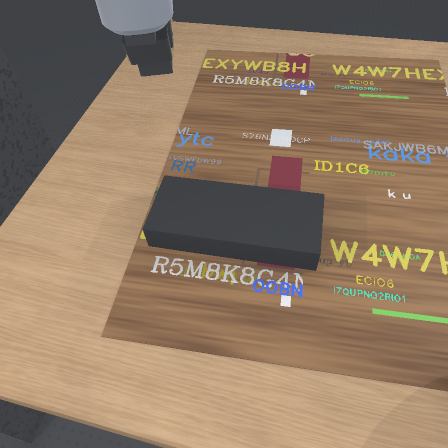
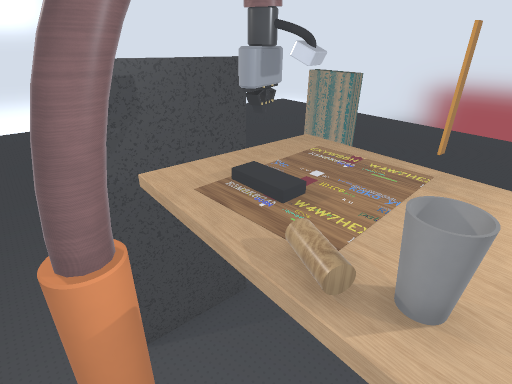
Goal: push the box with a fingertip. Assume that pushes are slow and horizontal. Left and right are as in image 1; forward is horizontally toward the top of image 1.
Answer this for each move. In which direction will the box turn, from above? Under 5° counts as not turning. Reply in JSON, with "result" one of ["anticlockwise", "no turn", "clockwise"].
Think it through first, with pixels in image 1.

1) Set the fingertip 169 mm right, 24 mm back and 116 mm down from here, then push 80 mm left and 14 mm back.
Center of mass: [235, 220]
Path: [375, 199] to [282, 214]
Looking along the push, its line passes 3 mm right of the center of mass.
That leaves almost no lever to turn it.
Answer: {"result": "no turn"}
